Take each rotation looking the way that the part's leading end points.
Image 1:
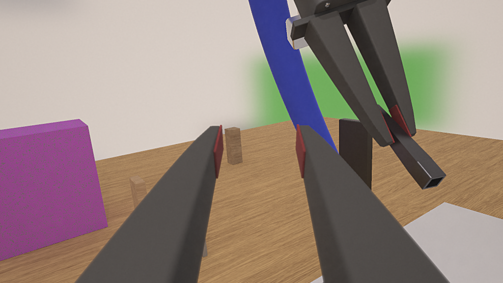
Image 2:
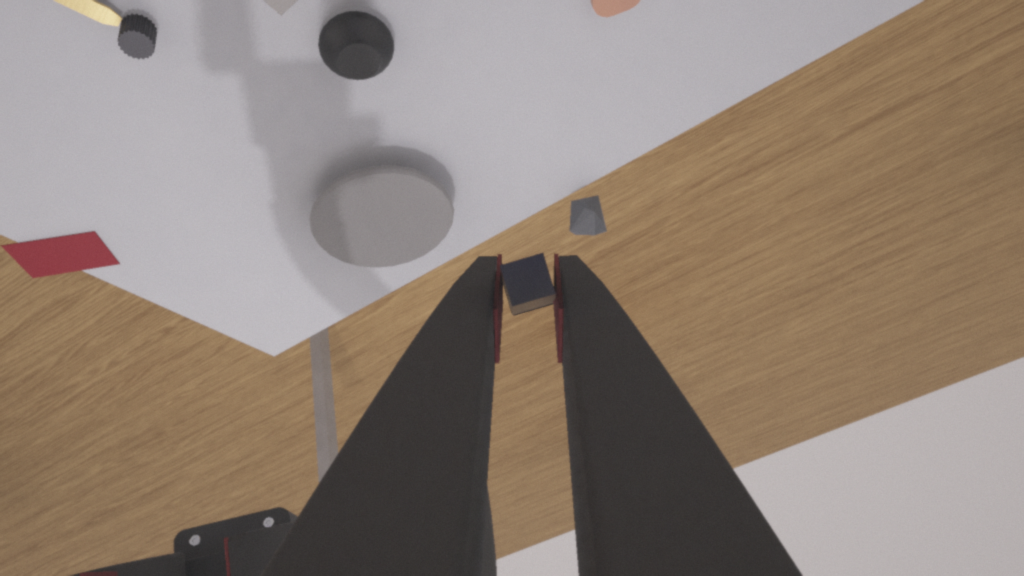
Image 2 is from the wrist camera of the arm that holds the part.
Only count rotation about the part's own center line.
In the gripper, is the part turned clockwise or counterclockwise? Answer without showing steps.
Counterclockwise

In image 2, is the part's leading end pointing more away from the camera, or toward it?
Away
